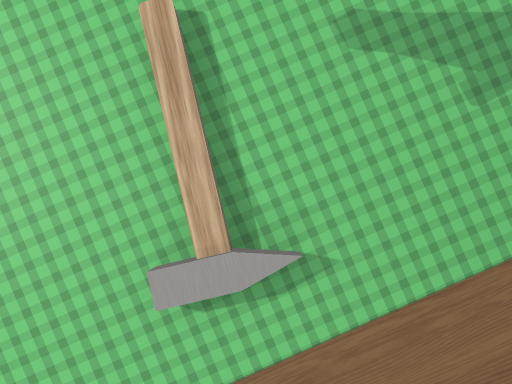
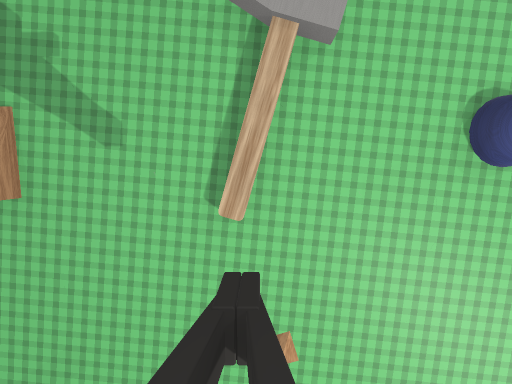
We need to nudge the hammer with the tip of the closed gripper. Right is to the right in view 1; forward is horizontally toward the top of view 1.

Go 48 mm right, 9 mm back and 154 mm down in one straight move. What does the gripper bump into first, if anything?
The hammer
